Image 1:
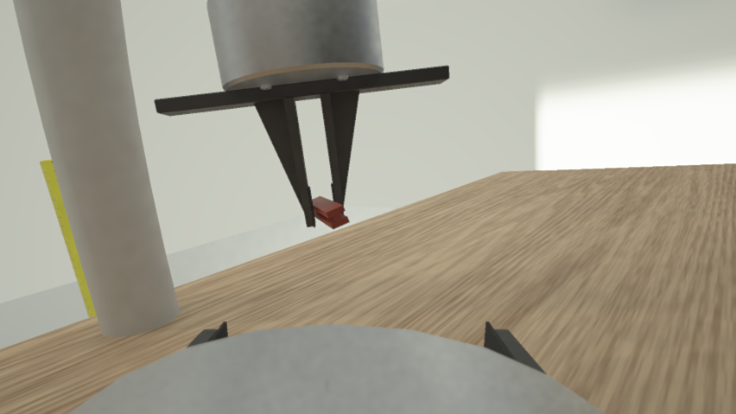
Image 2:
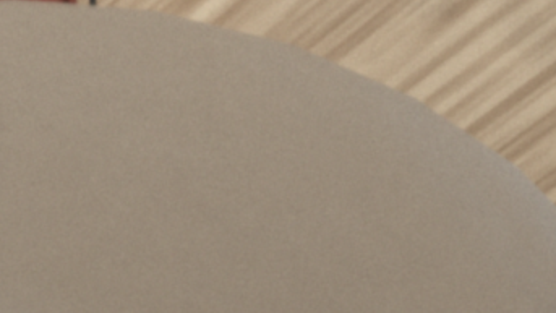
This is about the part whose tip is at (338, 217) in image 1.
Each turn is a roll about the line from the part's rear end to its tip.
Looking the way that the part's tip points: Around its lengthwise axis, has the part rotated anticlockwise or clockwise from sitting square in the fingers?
Clockwise
